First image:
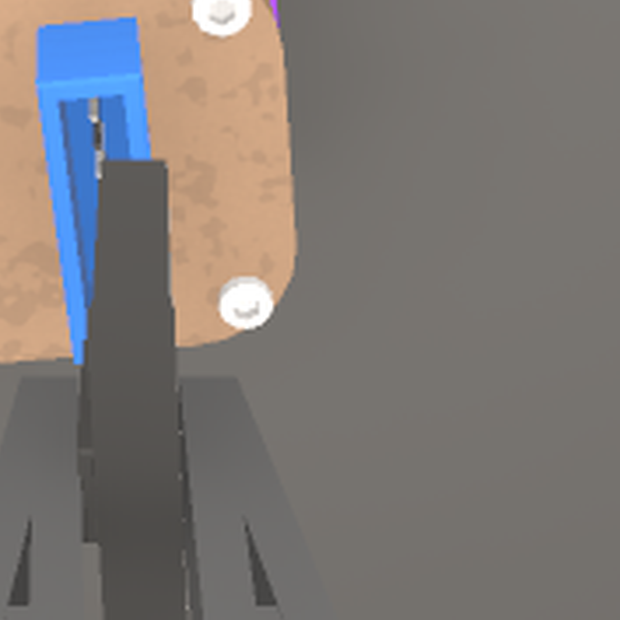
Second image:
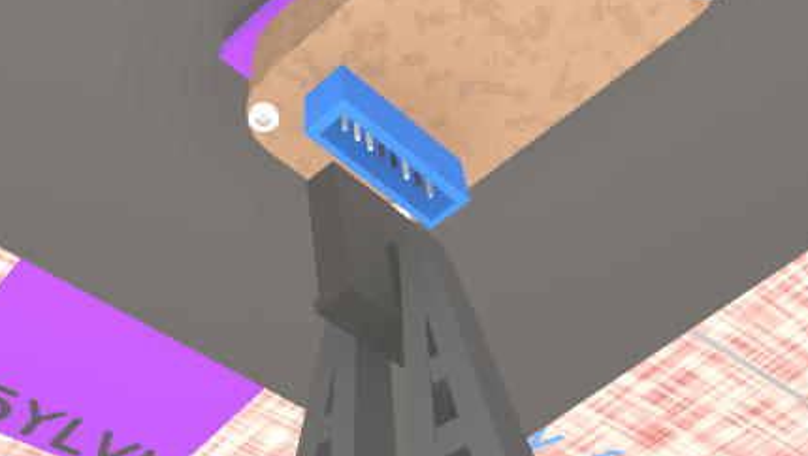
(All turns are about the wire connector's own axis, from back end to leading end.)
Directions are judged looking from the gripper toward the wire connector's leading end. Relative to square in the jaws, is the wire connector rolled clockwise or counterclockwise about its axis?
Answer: Counterclockwise
